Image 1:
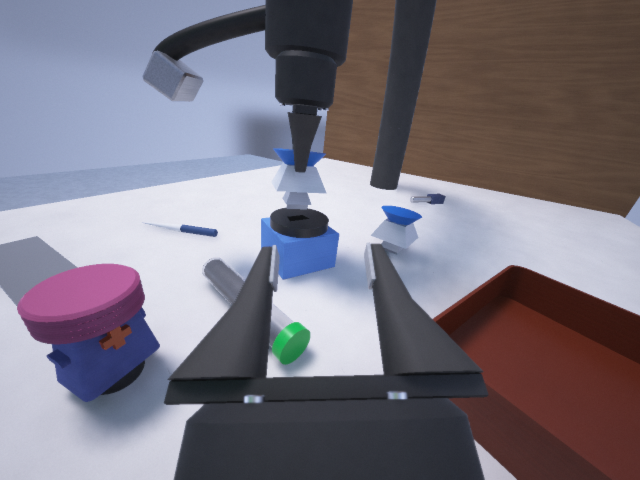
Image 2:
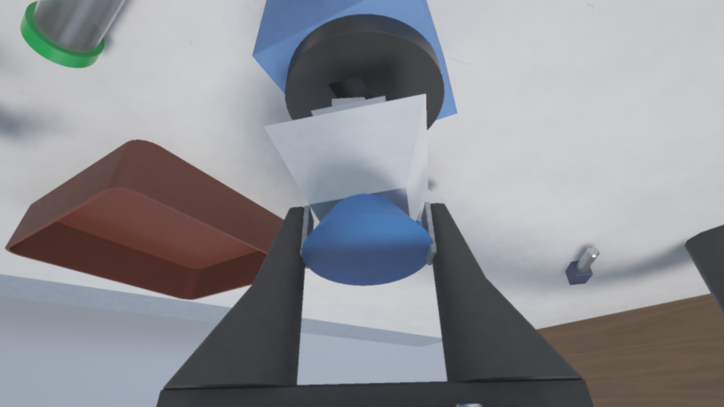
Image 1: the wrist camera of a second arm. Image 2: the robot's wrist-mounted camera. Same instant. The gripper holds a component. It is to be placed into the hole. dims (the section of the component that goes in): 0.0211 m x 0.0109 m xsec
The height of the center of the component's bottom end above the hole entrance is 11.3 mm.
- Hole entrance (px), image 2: [356, 100]

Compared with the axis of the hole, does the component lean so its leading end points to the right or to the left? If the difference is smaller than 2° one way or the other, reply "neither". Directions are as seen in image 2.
Left

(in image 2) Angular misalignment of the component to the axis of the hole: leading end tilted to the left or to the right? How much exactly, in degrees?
5° left
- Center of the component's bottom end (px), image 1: [296, 207]
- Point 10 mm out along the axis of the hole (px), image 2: [356, 118]

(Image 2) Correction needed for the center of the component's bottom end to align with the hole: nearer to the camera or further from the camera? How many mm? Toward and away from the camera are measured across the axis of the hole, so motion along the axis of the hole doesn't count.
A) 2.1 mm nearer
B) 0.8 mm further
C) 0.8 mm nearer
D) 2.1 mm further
D

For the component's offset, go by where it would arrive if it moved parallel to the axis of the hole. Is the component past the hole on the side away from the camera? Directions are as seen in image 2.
No
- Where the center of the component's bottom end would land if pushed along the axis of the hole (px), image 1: [295, 218]
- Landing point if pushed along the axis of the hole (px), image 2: [353, 95]
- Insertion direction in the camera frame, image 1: [-0.10, 0.89, 0.44]
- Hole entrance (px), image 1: [297, 217]
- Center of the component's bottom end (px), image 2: [353, 117]

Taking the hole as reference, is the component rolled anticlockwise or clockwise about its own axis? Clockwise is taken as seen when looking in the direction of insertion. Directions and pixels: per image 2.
Clockwise

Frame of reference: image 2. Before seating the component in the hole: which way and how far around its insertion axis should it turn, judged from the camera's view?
counterclockwise 15°
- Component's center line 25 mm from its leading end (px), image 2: [360, 172]
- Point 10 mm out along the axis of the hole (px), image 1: [298, 208]
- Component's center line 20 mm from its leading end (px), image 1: [297, 187]
